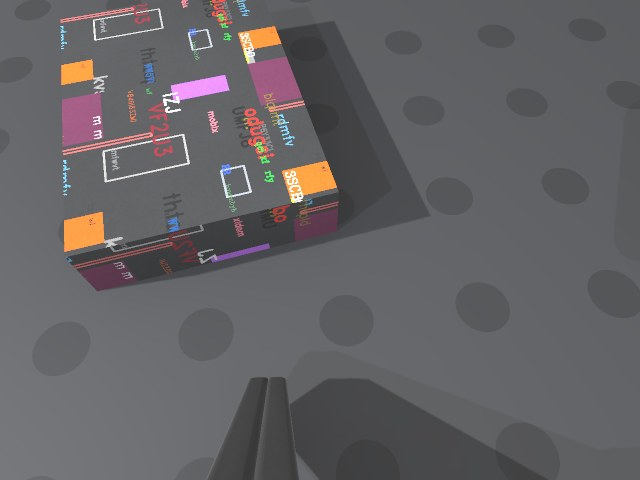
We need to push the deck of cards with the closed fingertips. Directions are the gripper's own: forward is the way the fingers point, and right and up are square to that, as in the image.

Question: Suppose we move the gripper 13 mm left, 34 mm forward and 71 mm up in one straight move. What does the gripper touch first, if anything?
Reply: Nothing

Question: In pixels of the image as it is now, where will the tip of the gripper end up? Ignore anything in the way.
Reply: (205, 15)

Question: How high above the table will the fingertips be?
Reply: 43 mm

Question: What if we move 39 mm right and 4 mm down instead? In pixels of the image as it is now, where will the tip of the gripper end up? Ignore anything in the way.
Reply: (459, 408)
